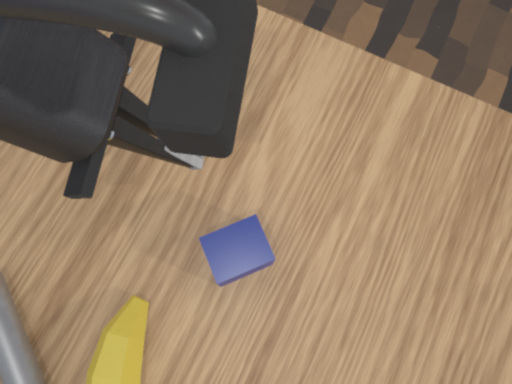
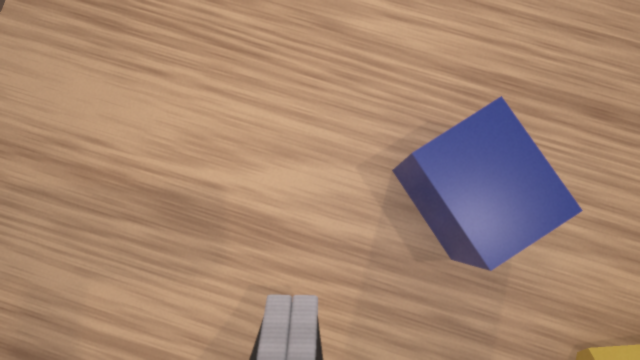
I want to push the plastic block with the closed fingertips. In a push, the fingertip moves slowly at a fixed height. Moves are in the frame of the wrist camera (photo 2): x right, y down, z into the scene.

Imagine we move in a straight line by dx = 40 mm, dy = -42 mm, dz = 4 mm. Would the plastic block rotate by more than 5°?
Yes

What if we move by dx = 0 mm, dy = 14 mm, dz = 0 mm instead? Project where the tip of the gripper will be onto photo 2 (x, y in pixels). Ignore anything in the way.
(292, 356)
